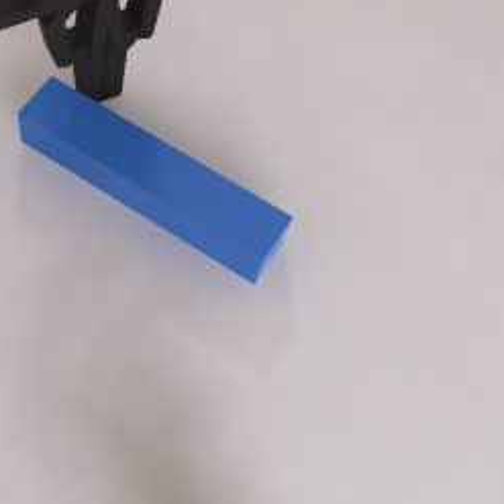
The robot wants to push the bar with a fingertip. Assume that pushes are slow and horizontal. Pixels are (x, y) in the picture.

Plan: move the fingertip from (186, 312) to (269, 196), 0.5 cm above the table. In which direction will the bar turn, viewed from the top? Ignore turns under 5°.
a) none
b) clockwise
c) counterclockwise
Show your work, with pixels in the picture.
In the picture, it goes mostly up.
The center of mass is at (150, 177). Projected to the push's height, it's at (149, 184).
The push's line passes right of the center of mass.
Pushing up, right of the center of mass, turns it counterclockwise.
Answer: c
